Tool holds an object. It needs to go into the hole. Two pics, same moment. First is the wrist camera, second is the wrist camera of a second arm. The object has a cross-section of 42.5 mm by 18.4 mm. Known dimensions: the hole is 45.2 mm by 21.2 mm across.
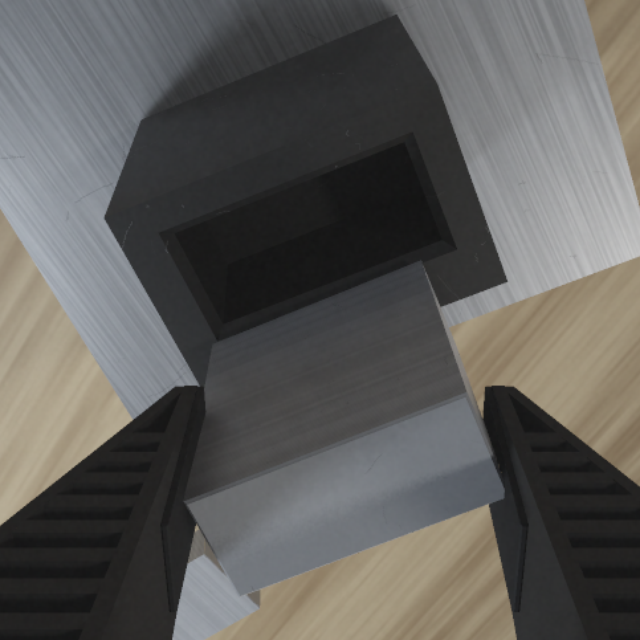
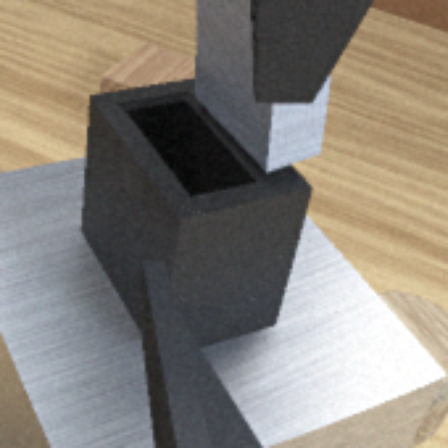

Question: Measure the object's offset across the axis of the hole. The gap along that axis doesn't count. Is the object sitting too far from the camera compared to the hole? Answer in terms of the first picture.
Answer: Yes

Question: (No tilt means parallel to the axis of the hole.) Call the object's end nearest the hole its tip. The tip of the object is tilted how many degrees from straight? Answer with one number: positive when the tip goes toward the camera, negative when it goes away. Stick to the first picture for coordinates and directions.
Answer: -6°

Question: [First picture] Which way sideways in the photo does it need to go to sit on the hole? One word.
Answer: left

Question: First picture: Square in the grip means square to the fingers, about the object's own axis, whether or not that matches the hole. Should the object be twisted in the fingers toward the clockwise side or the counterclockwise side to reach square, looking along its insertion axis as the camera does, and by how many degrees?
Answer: the clockwise side, 23 degrees
